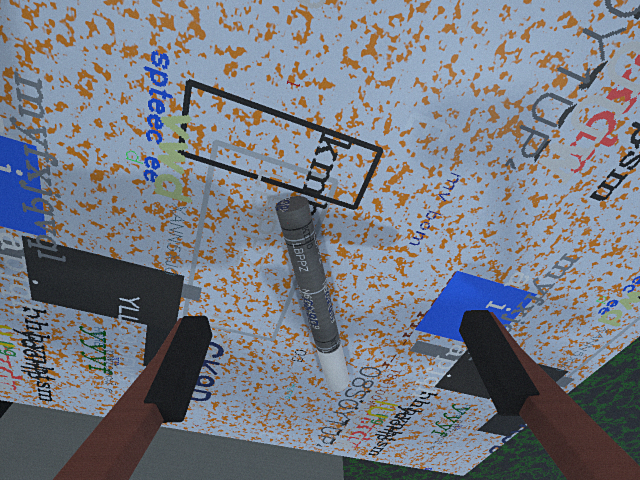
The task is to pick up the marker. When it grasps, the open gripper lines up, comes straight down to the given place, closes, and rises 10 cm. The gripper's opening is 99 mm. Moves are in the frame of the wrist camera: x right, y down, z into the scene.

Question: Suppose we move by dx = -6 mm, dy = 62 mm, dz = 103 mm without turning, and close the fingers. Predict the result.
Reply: It's held firmly, and lifts cleanly.

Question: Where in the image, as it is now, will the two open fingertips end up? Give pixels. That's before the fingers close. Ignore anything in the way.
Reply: (250, 375) and (390, 372)

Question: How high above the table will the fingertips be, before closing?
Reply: 4 mm
